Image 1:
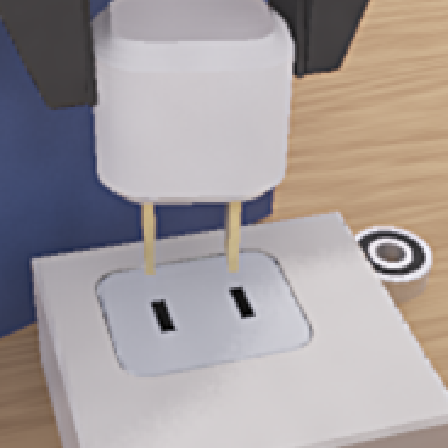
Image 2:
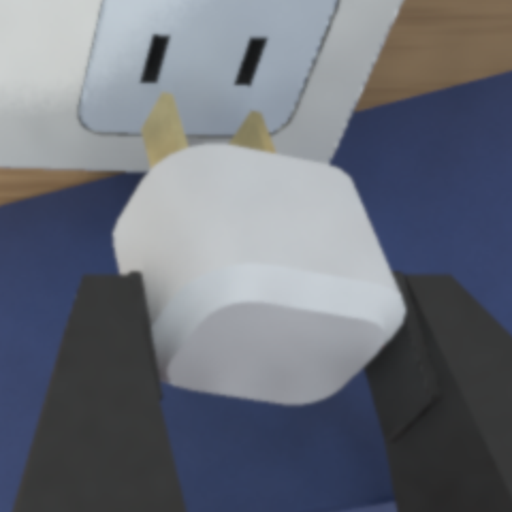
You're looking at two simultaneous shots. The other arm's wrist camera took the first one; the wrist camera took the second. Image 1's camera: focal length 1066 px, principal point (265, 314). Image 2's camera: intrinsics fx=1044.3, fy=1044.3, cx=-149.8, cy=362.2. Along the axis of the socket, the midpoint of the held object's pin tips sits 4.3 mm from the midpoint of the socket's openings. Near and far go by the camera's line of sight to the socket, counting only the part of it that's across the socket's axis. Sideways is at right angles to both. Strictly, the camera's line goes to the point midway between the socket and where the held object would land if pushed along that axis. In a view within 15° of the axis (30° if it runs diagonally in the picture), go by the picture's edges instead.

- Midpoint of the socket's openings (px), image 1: (202, 309)
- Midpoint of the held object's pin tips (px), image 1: (190, 263)
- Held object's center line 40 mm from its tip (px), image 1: (191, 18)
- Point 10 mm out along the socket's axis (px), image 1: (204, 259)
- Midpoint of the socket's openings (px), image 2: (202, 60)
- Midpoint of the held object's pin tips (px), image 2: (199, 119)
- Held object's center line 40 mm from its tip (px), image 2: (273, 353)
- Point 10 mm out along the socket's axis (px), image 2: (221, 103)
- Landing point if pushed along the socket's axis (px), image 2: (192, 100)
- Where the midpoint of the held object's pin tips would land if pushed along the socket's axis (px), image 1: (189, 283)
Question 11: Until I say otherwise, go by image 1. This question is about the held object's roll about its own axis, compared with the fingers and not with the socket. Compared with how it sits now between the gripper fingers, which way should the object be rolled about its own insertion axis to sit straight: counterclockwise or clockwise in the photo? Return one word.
counterclockwise
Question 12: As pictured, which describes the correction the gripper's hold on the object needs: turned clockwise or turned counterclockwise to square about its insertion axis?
It needs to be turned counterclockwise.
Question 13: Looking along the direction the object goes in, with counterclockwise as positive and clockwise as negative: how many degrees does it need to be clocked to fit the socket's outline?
11°
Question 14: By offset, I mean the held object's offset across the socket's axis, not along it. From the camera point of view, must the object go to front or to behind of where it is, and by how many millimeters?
To front, 5.8 mm
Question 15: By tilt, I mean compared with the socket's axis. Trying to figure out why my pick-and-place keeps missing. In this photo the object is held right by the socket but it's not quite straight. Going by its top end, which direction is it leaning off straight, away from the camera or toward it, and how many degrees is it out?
Away from the camera, 4°
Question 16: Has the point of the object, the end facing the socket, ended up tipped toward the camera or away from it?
Toward the camera
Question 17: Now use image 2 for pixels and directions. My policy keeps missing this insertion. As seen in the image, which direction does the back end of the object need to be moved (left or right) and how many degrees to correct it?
Right, 3 degrees
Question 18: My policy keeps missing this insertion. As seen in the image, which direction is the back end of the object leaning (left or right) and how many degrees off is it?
Left, 3 degrees
